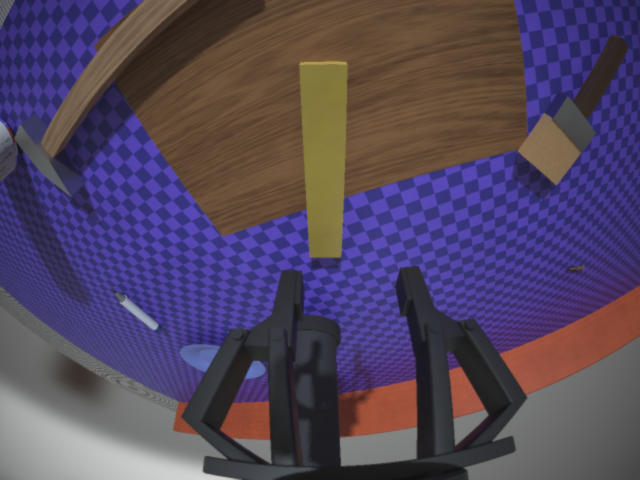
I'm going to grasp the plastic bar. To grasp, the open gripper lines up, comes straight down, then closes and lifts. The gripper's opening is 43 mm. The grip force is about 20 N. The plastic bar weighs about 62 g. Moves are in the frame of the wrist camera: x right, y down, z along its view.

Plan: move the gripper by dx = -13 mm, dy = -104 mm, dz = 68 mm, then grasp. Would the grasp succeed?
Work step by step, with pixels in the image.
Open fingertips: (291, 122) and (350, 120)
Their height above the table: 3 mm
Way in: clear.
The fingers overlap it by 9 mm from their tips.
Width at the pads: 30 mm
Once gripped, the pads press on it head-on.
Weight: about 62 g
Center of mass: (324, 175), 45 mm horizontally from the middle of where it's gripped
The pads can hold that.
Answer: Yes.

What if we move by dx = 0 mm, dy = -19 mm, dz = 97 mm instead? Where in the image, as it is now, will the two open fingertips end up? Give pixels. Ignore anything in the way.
(310, 239) and (364, 237)

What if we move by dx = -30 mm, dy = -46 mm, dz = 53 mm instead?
(261, 197) and (328, 195)
